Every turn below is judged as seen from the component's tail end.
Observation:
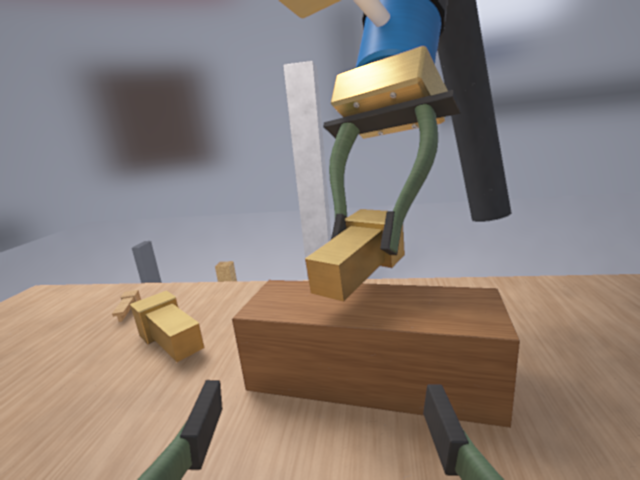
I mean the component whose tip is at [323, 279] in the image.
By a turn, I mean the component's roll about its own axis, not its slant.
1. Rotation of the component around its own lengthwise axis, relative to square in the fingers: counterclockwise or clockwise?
Counterclockwise
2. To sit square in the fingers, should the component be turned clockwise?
Yes
